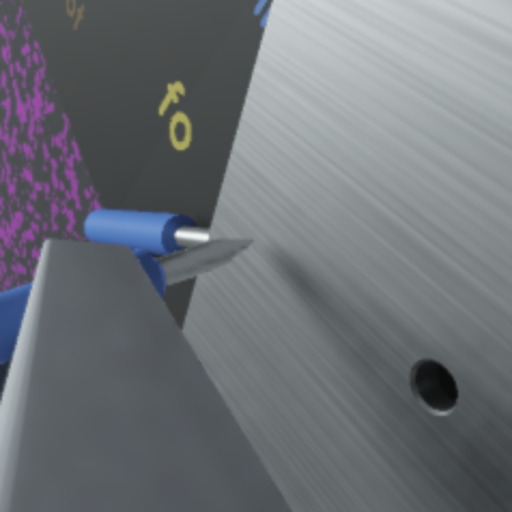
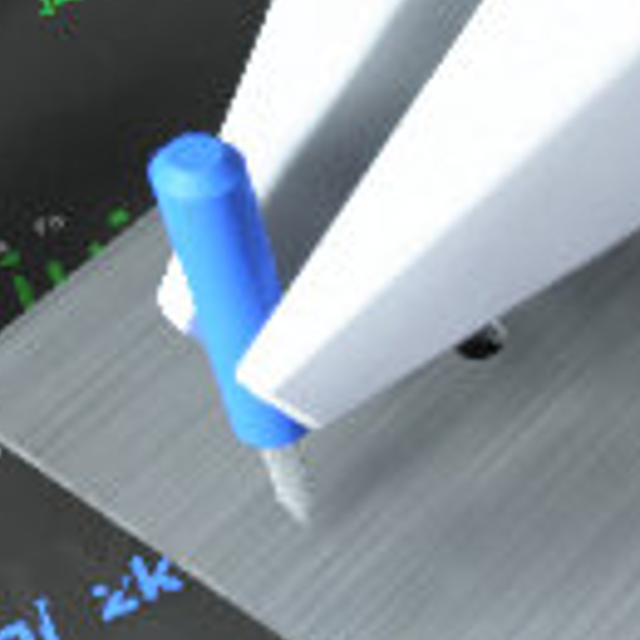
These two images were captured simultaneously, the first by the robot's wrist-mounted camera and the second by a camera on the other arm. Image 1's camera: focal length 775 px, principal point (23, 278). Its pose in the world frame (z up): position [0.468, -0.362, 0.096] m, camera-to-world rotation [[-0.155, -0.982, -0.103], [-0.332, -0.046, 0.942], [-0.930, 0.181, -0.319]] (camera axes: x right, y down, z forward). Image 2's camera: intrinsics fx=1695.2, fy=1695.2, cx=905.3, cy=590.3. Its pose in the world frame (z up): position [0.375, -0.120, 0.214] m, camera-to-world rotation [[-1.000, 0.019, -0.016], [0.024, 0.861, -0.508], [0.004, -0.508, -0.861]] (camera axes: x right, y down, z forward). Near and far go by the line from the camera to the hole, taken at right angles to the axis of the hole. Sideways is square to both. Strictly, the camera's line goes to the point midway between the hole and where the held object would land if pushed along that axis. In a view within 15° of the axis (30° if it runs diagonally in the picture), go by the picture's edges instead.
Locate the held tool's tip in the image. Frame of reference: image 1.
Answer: (252, 240)
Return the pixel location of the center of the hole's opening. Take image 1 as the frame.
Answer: (433, 387)
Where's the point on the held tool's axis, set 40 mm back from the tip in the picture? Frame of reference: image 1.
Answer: (50, 310)
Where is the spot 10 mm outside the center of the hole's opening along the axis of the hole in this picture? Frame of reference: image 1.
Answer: (374, 404)
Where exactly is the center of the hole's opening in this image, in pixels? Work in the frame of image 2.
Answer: (479, 339)
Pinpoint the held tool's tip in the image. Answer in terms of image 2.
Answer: (305, 523)
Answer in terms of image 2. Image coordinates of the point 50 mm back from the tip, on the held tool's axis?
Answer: (226, 260)
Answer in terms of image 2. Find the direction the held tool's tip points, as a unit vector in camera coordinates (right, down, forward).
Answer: [-0.11, 0.57, 0.82]
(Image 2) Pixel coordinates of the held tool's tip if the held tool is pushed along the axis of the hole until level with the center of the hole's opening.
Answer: (309, 529)
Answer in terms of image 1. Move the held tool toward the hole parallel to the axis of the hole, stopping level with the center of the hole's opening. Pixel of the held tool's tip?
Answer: (260, 239)
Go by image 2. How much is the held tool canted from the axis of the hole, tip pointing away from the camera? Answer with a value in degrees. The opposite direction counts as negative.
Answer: -1.2
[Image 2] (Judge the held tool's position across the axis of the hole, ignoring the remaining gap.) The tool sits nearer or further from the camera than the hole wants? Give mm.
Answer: Nearer, 21.5 mm.
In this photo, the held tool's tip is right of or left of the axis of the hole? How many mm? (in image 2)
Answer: Left, 32.6 mm
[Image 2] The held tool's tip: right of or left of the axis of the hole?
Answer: Left
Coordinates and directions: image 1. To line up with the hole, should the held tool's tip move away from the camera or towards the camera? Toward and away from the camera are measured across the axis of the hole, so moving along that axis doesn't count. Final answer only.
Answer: Towards
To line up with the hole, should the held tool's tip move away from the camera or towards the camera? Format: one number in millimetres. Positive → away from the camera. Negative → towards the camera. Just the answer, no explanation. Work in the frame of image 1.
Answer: -27.5
